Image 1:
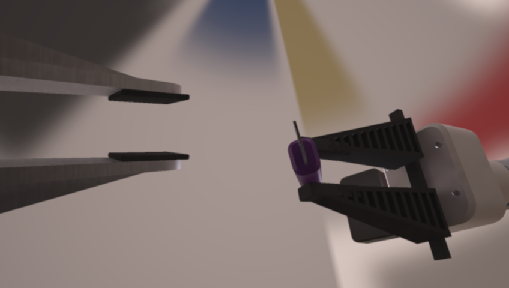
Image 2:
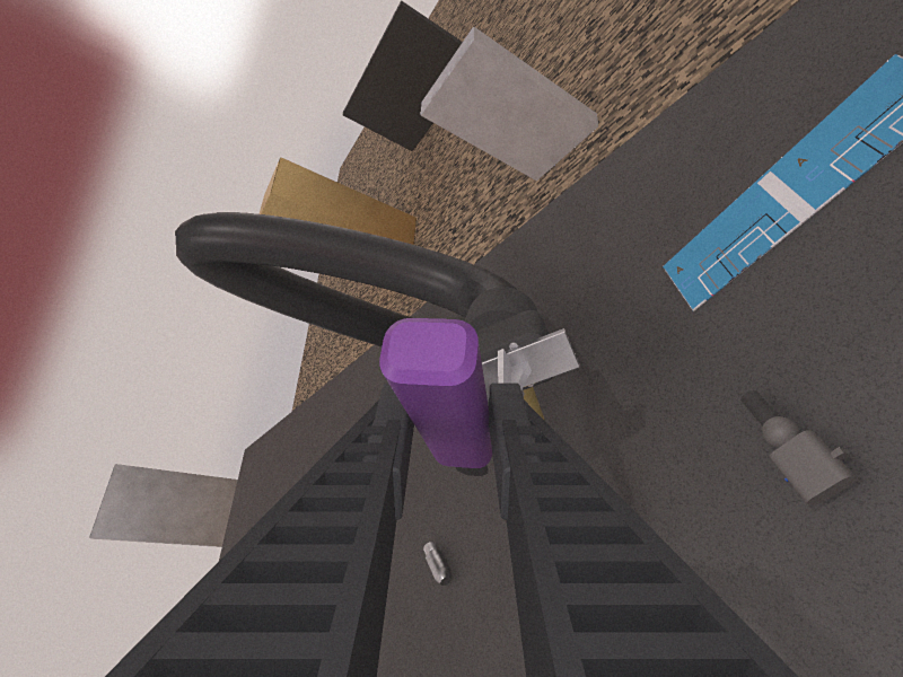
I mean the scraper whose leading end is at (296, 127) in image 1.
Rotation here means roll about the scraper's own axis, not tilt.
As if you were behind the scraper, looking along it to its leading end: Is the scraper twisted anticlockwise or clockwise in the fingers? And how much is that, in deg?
Clockwise, 6.0°
